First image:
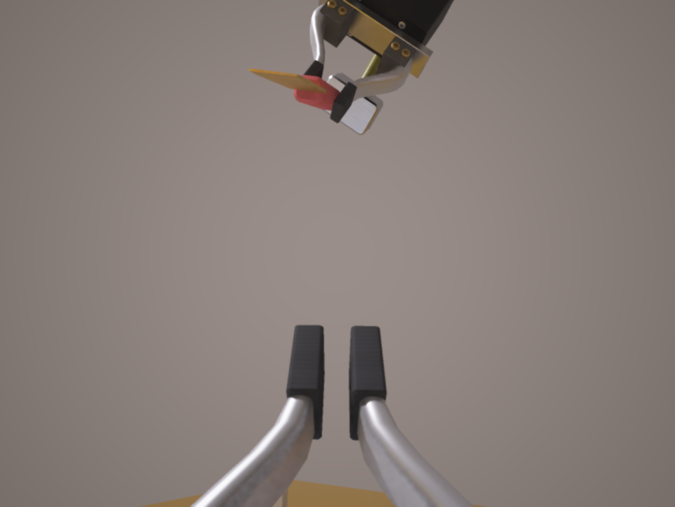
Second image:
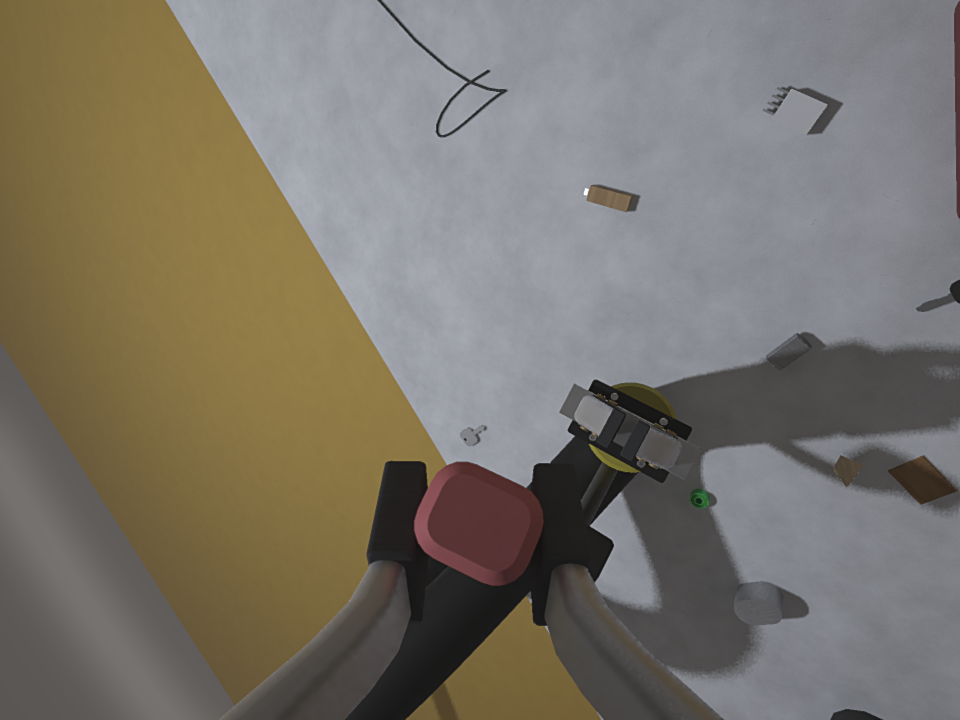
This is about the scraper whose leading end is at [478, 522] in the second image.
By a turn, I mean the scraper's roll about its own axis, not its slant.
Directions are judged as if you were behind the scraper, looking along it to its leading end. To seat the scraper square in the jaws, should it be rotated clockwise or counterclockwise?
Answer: counterclockwise
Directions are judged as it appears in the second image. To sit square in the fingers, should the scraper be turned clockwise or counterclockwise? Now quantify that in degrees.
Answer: counterclockwise, 24°
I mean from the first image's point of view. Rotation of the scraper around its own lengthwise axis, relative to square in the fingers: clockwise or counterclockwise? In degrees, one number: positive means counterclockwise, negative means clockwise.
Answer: +24
